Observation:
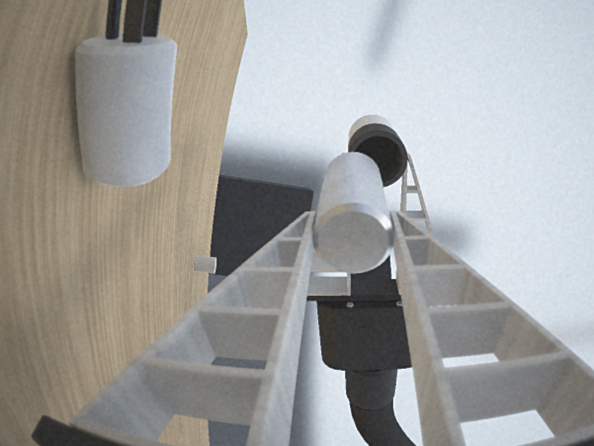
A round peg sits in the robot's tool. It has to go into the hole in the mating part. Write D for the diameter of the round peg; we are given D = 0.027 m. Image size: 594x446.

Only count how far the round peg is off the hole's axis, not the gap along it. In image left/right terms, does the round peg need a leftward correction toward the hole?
No

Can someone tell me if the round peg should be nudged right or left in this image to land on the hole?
It should be nudged right.
